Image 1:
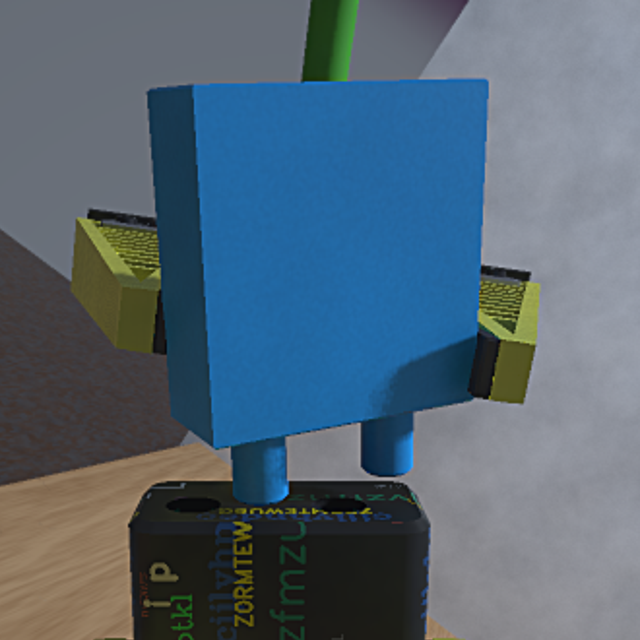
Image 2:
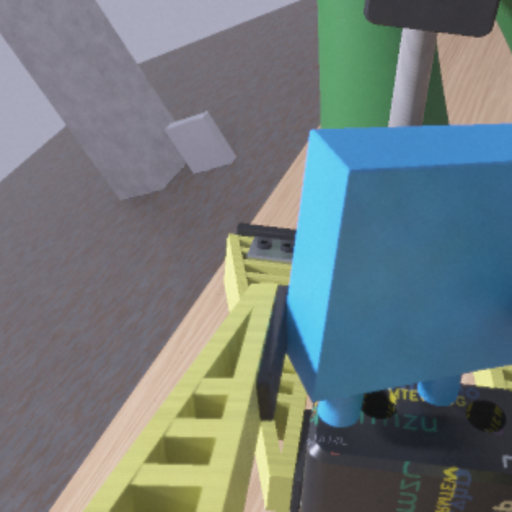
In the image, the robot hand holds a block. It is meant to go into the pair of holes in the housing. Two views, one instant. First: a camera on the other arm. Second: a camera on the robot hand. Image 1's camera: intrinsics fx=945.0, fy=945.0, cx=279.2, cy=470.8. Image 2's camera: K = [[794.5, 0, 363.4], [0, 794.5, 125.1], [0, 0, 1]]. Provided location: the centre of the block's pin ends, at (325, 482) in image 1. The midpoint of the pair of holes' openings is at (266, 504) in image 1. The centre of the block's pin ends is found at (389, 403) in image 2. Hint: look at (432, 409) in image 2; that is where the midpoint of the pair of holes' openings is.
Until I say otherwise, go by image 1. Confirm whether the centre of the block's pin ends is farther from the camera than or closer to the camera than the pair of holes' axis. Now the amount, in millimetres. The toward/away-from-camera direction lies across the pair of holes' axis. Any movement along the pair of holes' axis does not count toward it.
2.7 mm farther
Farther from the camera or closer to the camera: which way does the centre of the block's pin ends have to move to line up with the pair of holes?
closer
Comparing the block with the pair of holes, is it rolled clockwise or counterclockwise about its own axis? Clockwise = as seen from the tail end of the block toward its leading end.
counterclockwise
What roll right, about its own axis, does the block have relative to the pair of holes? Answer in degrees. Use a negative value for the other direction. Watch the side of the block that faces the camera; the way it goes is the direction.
26
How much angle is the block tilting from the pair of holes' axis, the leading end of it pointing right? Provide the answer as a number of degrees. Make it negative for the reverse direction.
2
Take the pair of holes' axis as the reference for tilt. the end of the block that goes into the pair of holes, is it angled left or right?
right
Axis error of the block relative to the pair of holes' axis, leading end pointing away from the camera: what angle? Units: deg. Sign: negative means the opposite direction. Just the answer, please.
6
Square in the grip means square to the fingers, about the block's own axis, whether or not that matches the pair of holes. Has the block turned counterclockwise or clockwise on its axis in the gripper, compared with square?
counterclockwise
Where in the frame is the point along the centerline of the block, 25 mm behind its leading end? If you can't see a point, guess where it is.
(323, 318)
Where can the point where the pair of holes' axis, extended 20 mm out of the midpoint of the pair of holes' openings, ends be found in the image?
(265, 371)
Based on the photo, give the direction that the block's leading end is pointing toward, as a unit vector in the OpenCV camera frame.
[0.03, 0.93, 0.36]
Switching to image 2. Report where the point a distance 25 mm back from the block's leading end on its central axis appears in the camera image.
(411, 296)
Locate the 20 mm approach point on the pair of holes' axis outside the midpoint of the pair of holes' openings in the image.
(448, 333)
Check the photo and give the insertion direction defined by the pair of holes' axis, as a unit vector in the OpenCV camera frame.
[-0.11, 0.88, 0.46]
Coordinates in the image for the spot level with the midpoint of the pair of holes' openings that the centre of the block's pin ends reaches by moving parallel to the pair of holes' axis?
(387, 413)
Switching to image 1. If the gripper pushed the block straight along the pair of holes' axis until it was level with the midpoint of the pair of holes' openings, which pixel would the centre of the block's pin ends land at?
(325, 500)
